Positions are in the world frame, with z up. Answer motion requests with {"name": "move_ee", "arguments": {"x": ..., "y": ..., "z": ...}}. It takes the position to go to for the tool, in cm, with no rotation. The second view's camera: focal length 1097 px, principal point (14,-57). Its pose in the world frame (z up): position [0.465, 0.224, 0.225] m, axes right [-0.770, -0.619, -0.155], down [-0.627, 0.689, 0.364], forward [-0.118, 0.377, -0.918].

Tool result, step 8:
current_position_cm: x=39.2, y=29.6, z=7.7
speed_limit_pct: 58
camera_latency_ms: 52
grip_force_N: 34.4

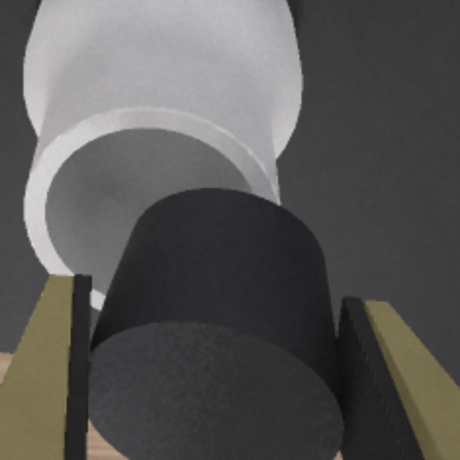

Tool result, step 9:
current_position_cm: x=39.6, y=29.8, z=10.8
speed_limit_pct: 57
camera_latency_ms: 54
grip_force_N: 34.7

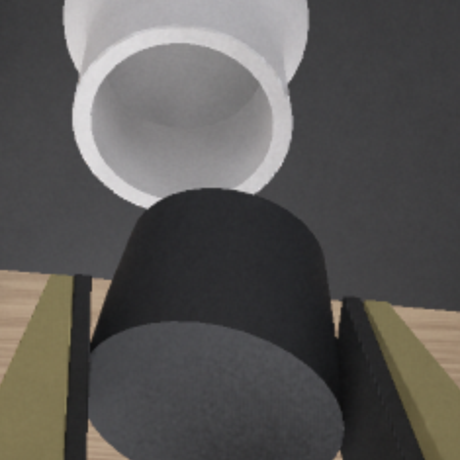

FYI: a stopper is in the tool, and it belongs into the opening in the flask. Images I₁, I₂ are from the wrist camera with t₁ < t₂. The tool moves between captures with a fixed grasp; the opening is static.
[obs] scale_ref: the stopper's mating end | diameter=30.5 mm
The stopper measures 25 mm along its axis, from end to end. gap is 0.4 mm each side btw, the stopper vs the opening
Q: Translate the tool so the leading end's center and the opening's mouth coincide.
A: {"name": "move_ee", "arguments": {"x": 40.2, "y": 30.2, "z": 7.2}}
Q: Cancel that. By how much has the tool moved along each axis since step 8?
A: x=0.4, y=0.2, z=3.1
